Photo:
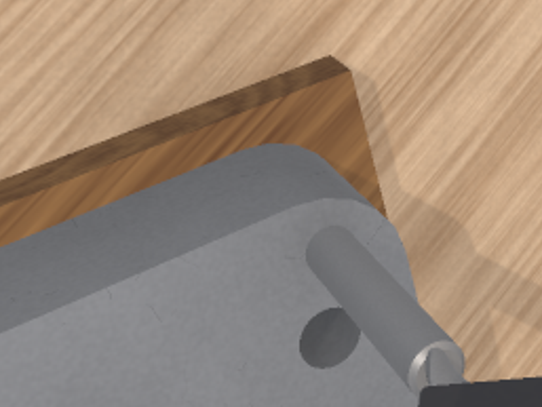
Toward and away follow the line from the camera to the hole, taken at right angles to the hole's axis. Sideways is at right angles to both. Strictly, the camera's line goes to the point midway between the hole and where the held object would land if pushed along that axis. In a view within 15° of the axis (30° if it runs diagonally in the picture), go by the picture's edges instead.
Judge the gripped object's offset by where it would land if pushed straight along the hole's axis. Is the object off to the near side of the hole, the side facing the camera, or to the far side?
near
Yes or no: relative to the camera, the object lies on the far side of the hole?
No
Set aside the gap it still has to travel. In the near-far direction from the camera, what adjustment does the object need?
Move it farther from the camera.
